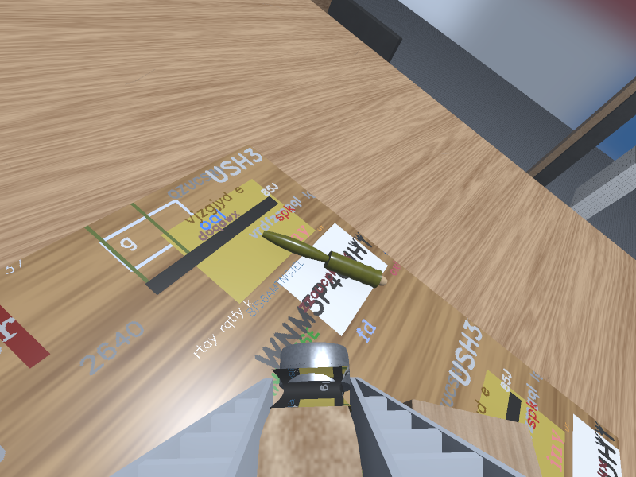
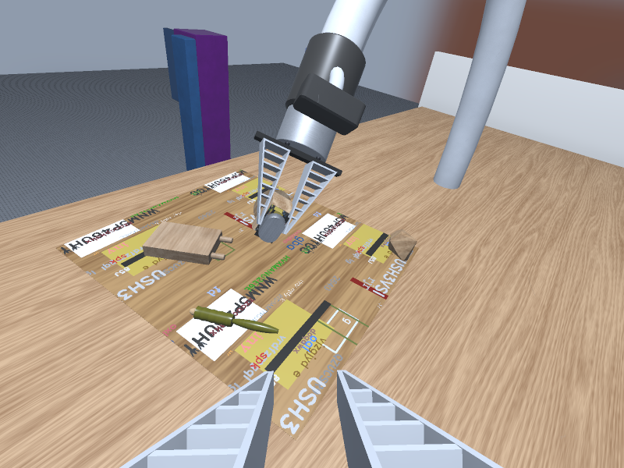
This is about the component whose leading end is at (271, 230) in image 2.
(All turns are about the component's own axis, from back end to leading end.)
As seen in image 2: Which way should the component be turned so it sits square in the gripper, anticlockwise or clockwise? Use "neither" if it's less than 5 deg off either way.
Anticlockwise
